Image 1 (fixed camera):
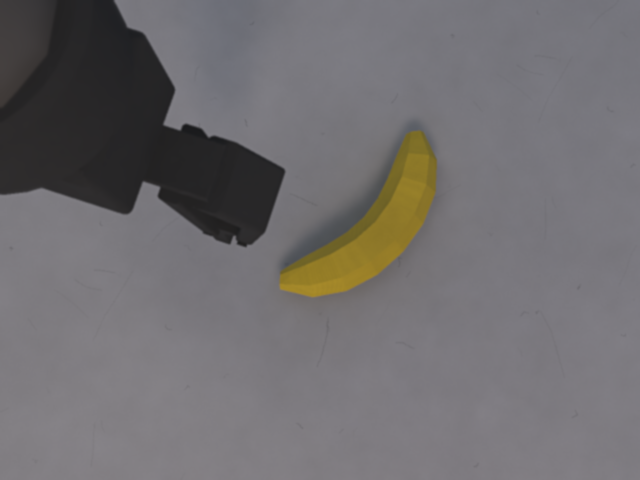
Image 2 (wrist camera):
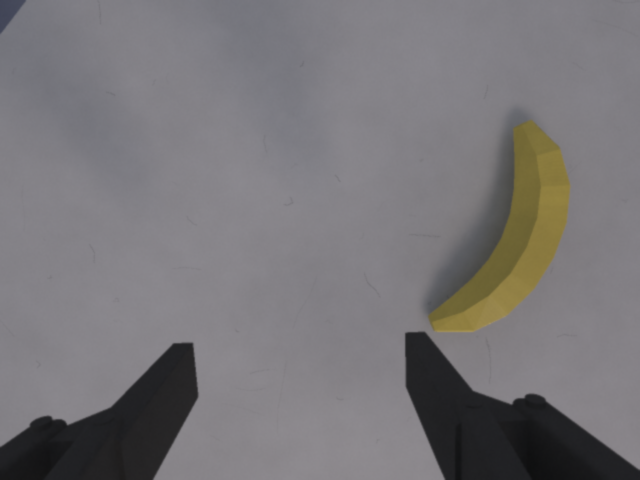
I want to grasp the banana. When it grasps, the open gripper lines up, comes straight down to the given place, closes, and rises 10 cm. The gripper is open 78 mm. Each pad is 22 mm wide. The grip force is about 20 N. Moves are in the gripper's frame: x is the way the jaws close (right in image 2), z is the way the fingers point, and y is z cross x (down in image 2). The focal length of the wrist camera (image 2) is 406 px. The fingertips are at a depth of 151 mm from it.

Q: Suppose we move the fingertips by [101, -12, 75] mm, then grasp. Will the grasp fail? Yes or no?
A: No

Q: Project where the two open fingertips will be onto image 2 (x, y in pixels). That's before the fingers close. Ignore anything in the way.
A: [418, 277] and [561, 270]

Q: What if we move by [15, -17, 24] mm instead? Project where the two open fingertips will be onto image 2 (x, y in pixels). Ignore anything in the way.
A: [243, 304] and [427, 295]

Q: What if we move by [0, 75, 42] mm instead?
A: [234, 470] and [390, 463]

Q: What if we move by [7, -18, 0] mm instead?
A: [211, 323] and [424, 313]

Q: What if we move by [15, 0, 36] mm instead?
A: [251, 331] and [420, 323]
